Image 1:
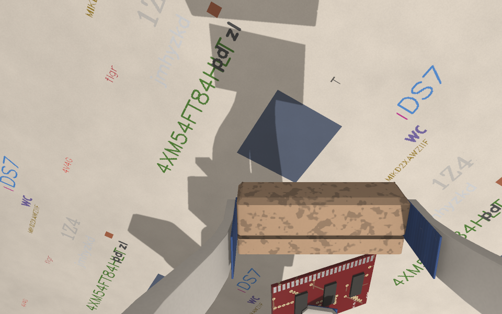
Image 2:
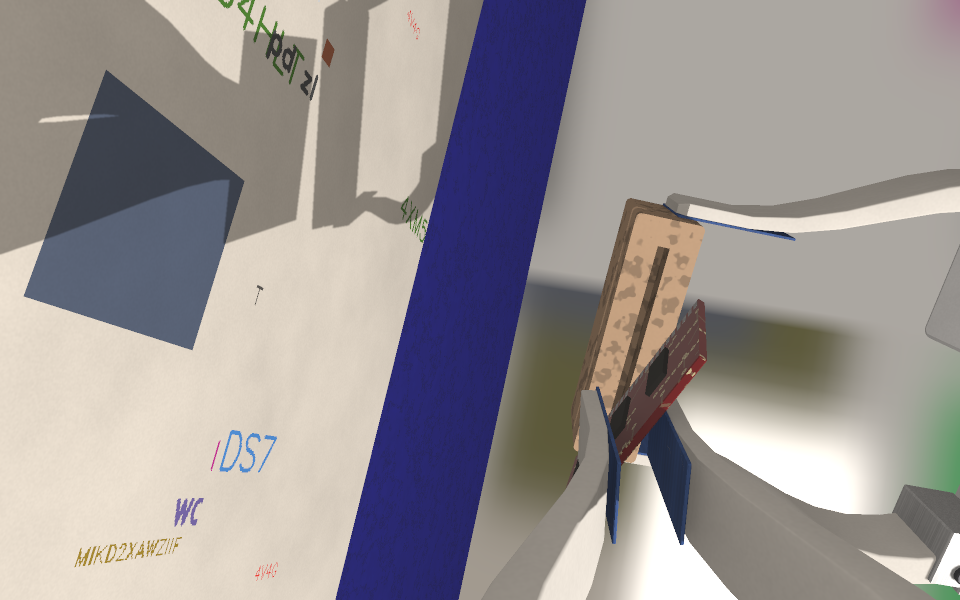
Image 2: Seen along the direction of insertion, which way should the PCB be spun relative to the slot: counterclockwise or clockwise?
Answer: It should be spun counterclockwise.
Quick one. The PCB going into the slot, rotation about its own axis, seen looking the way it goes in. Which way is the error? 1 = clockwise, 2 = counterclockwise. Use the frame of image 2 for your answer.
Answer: 1
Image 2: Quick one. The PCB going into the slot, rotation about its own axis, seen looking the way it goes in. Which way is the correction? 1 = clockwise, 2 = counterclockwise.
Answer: 2
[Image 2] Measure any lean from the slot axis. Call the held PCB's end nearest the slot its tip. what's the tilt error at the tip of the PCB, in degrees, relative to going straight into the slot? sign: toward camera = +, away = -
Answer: -4°
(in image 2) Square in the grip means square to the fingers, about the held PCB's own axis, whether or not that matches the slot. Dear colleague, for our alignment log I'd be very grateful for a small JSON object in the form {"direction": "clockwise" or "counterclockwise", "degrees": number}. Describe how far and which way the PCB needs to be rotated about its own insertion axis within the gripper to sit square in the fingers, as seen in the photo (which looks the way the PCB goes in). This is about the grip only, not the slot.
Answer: {"direction": "counterclockwise", "degrees": 31}
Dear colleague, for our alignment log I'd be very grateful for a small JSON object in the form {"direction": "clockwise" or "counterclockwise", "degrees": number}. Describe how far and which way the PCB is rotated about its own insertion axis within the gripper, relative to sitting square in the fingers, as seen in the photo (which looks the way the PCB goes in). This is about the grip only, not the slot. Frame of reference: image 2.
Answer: {"direction": "clockwise", "degrees": 31}
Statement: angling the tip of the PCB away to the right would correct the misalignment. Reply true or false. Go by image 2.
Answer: false
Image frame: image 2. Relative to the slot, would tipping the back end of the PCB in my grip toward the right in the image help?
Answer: Yes
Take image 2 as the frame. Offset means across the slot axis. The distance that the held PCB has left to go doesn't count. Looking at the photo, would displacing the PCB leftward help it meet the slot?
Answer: No
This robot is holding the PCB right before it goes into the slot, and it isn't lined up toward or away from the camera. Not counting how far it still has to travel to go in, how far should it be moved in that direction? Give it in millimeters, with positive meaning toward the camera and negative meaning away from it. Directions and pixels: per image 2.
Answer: +4 mm
